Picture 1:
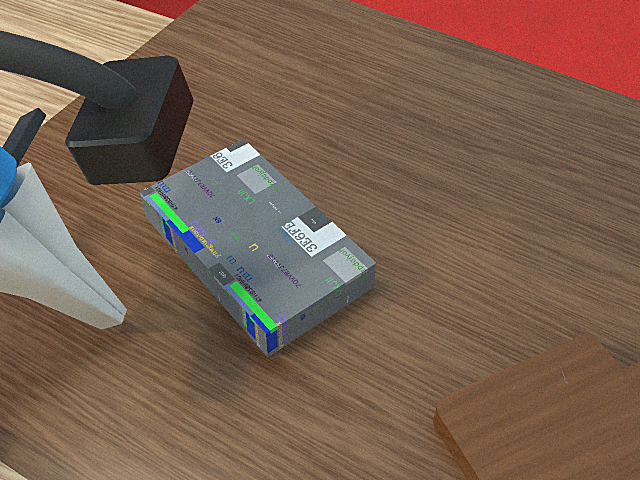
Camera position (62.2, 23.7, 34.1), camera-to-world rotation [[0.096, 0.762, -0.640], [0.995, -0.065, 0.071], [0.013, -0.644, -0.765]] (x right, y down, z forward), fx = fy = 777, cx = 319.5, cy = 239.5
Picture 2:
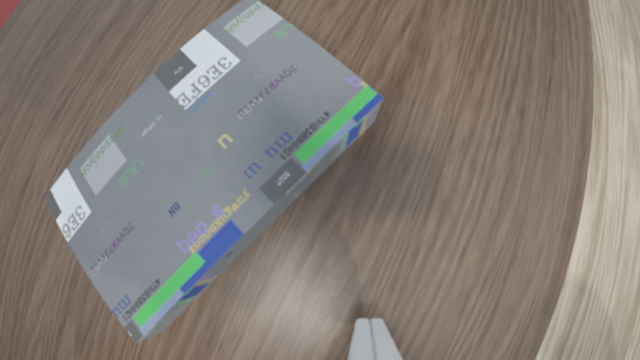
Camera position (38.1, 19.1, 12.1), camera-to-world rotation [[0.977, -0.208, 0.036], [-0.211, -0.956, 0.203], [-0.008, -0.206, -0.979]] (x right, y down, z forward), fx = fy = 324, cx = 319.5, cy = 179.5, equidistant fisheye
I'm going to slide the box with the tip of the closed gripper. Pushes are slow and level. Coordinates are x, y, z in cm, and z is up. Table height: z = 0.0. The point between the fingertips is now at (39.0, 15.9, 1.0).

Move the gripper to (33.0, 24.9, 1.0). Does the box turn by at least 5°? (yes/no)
no

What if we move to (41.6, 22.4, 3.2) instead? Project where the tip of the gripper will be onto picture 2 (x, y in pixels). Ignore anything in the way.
(411, 111)

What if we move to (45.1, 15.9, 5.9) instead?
(610, 292)

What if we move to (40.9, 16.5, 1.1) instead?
(418, 299)
